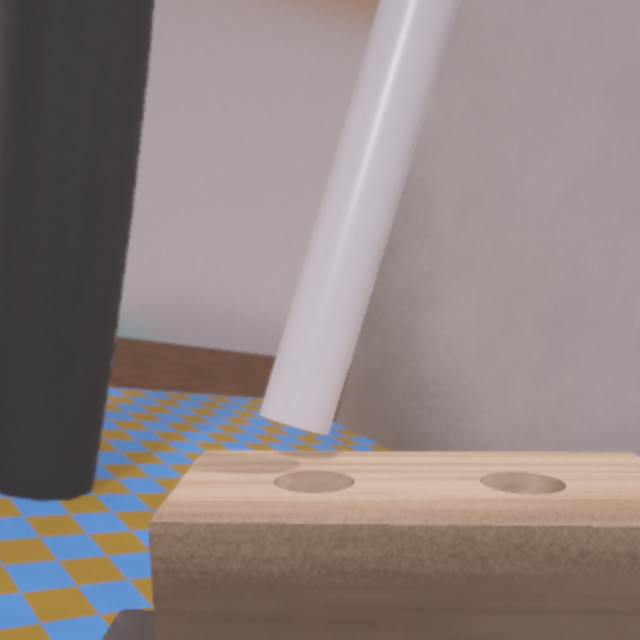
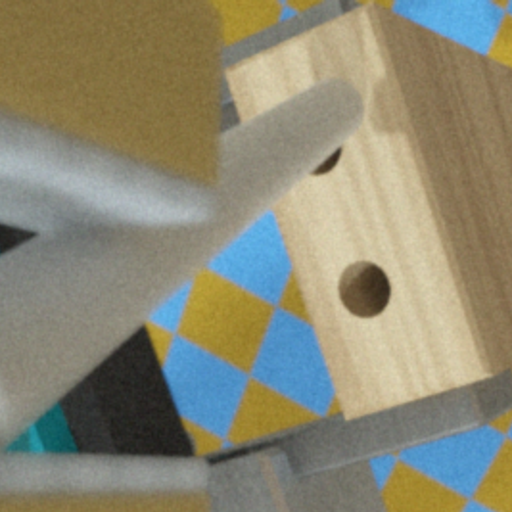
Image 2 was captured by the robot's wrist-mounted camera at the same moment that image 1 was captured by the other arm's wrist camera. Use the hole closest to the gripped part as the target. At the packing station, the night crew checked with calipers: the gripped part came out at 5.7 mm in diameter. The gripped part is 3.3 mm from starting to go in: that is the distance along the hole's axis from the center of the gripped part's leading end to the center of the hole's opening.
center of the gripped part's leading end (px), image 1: (293, 424)
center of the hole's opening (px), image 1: (314, 481)
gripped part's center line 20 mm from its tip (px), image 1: (368, 172)
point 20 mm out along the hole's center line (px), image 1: (313, 191)
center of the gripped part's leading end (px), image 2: (335, 108)
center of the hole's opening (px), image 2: (315, 145)
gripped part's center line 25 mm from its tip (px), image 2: (270, 154)
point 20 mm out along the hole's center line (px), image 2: (205, 130)
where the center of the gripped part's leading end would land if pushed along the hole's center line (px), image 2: (349, 111)
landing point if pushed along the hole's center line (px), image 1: (294, 465)

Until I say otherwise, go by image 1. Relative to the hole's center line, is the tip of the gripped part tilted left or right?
left

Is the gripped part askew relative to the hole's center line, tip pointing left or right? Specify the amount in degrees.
left, 17 degrees

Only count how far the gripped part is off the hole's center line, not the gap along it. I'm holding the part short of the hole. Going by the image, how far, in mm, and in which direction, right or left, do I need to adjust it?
2 mm, right

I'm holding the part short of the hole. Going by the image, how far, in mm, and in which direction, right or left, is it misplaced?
2 mm, left

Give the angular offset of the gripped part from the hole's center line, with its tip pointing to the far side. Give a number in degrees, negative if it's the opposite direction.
-8

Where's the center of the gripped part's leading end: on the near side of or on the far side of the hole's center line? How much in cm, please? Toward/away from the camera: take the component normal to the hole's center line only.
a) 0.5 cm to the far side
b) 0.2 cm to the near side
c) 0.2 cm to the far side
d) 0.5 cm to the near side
a

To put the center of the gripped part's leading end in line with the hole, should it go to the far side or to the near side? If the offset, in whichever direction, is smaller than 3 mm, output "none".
near side
